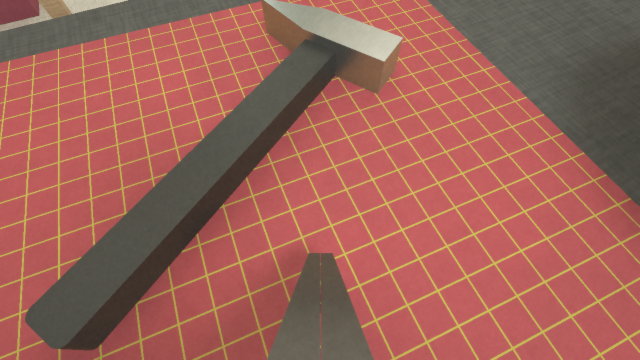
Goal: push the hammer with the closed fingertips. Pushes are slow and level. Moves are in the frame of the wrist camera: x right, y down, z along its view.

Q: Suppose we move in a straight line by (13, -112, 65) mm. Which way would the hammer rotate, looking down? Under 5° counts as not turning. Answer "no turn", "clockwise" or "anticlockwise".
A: anticlockwise

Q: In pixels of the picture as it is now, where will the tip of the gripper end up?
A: (343, 42)

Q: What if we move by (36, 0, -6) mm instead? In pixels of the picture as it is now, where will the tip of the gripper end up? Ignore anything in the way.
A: (420, 268)

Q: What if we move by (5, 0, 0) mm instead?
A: (333, 264)
